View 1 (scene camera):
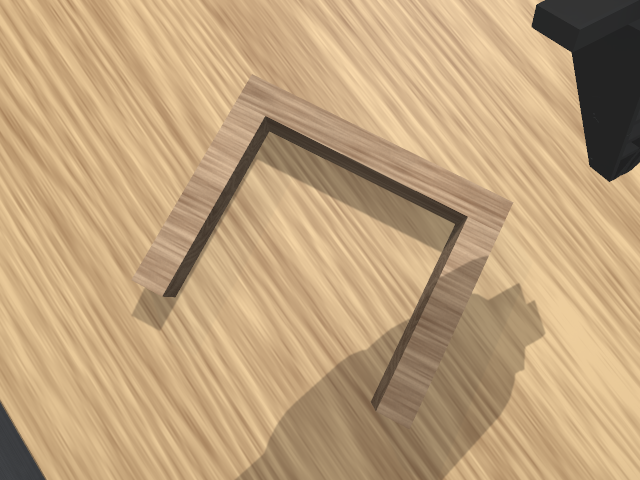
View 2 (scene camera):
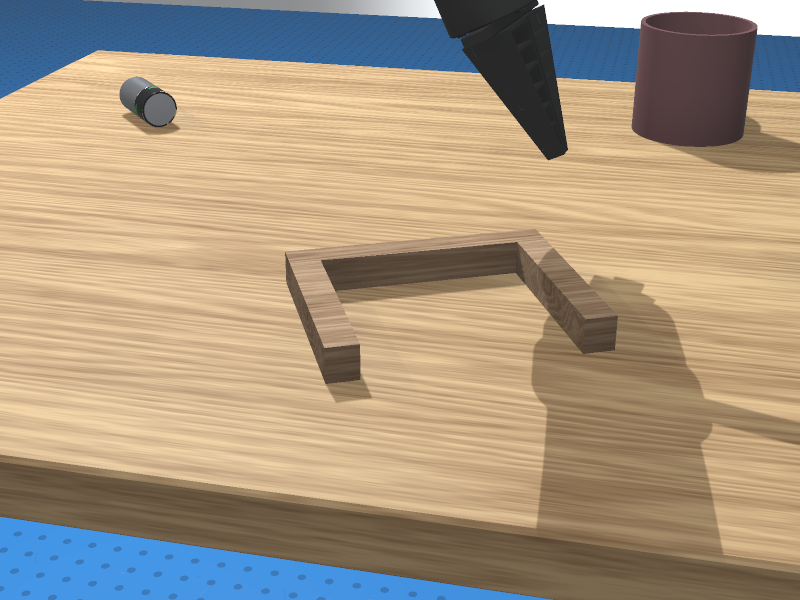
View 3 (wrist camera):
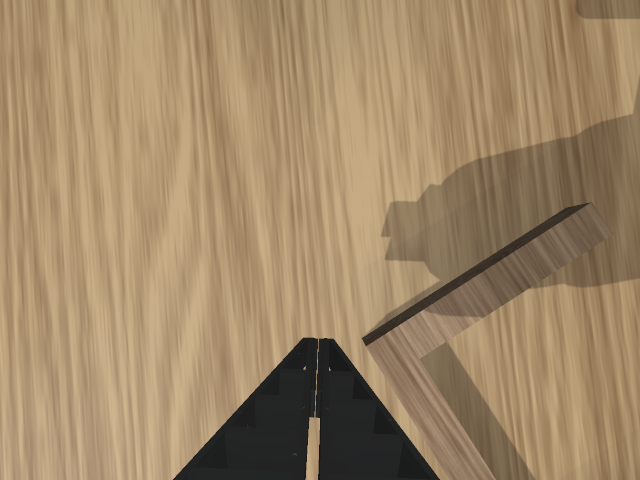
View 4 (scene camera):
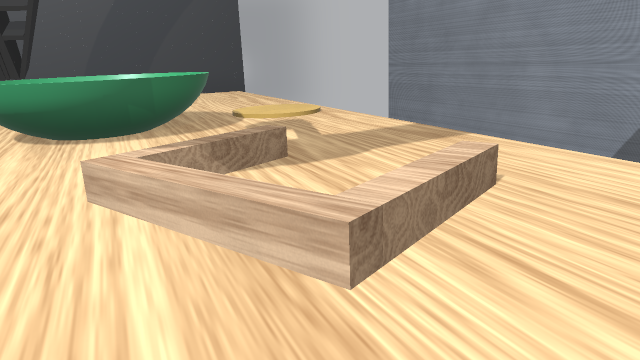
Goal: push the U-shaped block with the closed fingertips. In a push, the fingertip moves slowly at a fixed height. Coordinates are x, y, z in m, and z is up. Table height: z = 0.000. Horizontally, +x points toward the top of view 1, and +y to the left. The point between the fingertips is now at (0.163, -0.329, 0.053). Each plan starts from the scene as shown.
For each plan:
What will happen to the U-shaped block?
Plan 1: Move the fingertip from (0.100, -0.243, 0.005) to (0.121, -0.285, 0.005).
It slides, and turns counterclockwise by about 15° (seen from above).
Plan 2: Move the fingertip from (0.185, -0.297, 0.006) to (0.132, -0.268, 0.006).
It slides, and turns clockwise by about 25° (seen from above).
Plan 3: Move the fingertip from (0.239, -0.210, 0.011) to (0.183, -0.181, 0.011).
It slides, and turns counterclockwise by about 20° (seen from above).
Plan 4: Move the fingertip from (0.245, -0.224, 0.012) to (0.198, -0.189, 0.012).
It slides, and turns counterclockwise by about 15° (seen from above).
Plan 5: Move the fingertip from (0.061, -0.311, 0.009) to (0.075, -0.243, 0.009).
It slides, and turns clockwise by about 15° (seen from above).
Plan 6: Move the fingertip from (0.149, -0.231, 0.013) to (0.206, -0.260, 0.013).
It slides along with almost no turn.
